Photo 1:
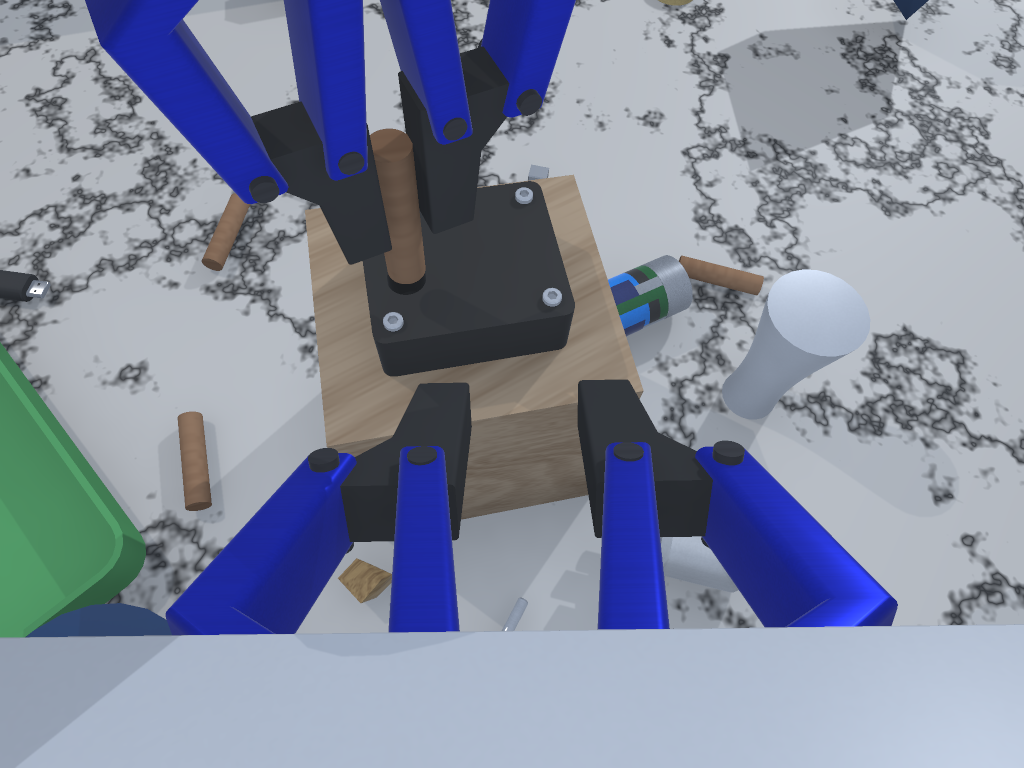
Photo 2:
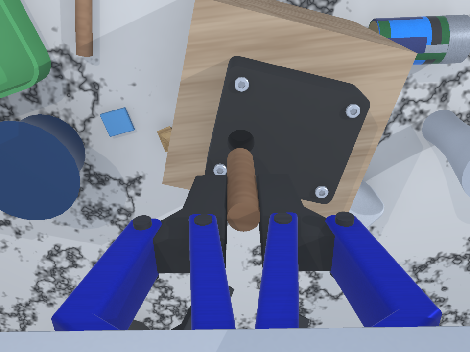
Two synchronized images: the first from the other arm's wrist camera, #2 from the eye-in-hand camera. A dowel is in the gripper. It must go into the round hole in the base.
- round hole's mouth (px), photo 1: [406, 278]
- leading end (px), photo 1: [406, 268]
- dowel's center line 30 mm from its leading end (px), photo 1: [393, 178]
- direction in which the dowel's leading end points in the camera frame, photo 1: [-0.05, 0.47, 0.88]
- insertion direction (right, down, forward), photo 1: [-0.04, 0.44, 0.90]
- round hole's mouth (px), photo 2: [240, 142]
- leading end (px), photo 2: [240, 159]
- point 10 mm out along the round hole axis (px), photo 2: [241, 153]
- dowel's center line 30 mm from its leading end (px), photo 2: [242, 201]
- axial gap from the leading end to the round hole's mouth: 8.4 mm
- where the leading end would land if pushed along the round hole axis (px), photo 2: [239, 150]
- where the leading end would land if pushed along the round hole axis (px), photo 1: [410, 288]
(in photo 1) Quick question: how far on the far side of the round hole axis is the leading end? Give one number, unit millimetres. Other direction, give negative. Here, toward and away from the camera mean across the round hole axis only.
-3.2
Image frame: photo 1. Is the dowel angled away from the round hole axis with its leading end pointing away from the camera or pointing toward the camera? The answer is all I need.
toward
